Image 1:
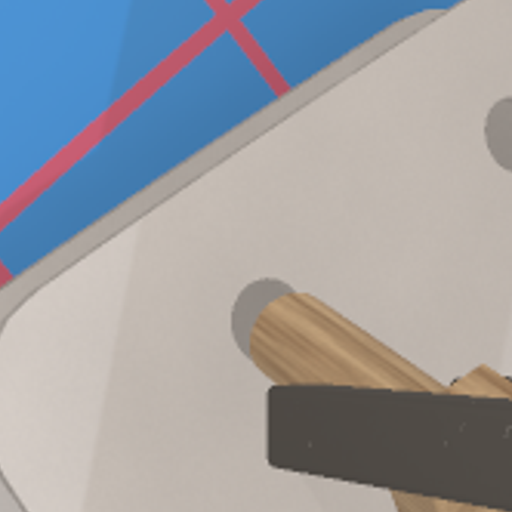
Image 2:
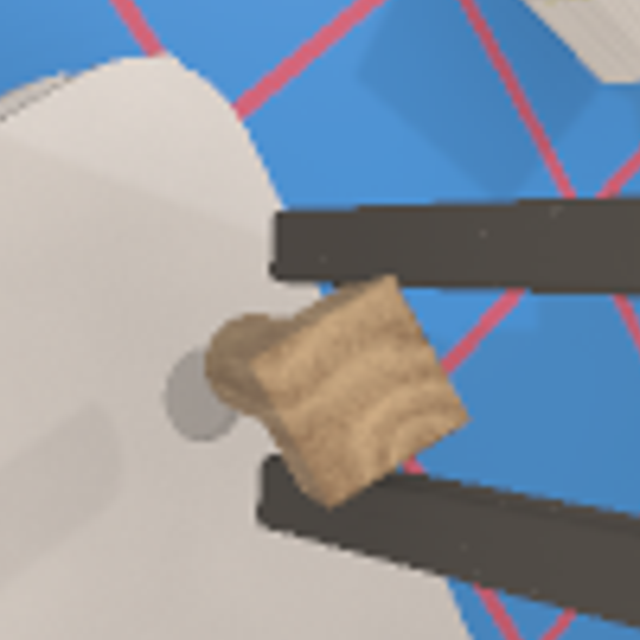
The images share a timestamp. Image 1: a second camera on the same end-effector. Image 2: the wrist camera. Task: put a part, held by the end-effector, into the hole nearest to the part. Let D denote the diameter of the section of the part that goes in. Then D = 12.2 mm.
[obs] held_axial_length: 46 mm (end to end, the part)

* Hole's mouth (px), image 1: x=269, y=321
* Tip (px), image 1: x=290, y=335
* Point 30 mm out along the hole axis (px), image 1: x=391, y=318
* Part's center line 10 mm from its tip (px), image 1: x=329, y=365
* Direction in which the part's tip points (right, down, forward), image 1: [-0.46, -0.42, 0.78]
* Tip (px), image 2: x=254, y=364
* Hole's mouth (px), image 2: x=205, y=395
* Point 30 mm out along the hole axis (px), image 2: x=346, y=416
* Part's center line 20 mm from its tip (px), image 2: x=293, y=374
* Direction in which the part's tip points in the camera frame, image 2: [-0.13, -0.07, 0.99]
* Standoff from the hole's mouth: 13.8 mm
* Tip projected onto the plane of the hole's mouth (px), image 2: x=194, y=357
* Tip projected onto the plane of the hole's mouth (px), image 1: x=239, y=336
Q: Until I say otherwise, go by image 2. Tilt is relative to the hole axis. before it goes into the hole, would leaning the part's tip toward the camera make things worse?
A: no
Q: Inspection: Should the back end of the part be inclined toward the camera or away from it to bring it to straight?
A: The back end should be inclined 22° away from the camera.
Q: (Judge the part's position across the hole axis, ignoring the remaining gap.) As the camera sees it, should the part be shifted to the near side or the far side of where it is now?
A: the far side
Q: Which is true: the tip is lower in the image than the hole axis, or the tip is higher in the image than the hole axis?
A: Higher
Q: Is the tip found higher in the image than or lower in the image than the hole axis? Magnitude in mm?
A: Higher, 4.6 mm
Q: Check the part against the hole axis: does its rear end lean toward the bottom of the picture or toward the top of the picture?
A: Down
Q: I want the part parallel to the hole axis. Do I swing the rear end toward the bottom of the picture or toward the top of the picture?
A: Up
